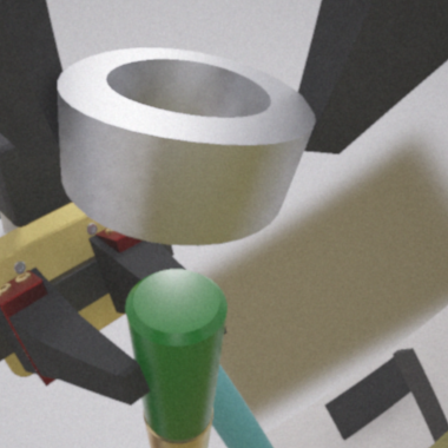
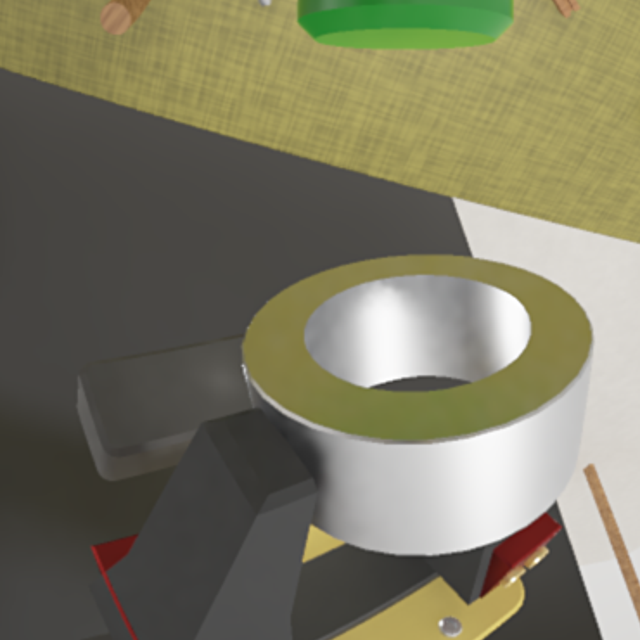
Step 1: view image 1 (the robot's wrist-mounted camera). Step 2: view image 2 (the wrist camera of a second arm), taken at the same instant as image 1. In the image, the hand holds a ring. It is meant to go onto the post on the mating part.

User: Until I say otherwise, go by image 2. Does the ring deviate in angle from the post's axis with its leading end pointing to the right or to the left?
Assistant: Left
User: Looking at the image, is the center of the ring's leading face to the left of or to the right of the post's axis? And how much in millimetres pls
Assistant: Right, 1 mm
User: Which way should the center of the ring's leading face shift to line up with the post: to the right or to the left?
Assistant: Left
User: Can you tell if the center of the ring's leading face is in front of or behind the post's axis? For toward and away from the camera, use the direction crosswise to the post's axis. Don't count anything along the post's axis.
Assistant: In front
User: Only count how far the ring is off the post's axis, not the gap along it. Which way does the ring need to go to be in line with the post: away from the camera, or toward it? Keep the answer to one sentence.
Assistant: It needs to go away from the camera.
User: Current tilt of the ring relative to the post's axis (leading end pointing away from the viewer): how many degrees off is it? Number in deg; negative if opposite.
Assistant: -9
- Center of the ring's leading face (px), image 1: (175, 169)
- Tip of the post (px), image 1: (176, 298)
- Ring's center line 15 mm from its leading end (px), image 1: (187, 94)
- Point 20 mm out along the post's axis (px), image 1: (175, 230)
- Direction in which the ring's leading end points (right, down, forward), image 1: [-0.17, 0.59, 0.79]
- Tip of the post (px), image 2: (405, 40)
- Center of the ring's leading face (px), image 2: (416, 323)
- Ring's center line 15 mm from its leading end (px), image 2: (421, 420)
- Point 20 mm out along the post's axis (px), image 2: (405, 217)
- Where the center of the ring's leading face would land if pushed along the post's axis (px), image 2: (416, 38)
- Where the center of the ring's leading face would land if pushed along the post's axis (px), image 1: (175, 292)
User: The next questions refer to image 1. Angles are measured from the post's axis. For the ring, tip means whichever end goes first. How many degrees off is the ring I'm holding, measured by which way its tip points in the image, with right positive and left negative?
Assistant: -7°
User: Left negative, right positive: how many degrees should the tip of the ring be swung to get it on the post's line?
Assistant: 7°
